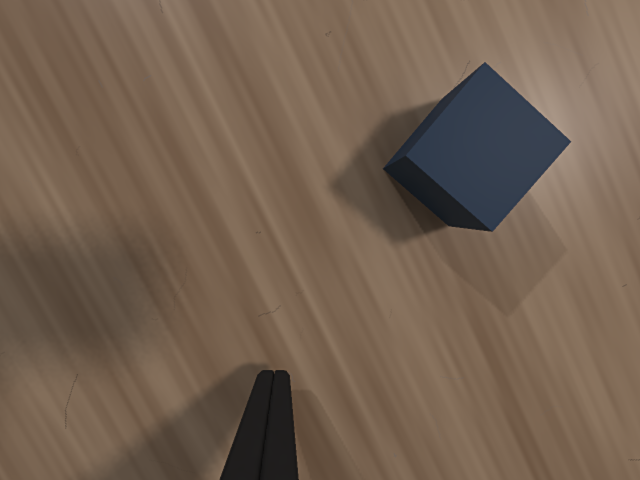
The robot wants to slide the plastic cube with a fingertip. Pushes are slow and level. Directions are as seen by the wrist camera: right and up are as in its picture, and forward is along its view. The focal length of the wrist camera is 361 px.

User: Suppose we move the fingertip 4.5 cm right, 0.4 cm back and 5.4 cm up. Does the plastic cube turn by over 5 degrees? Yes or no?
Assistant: No
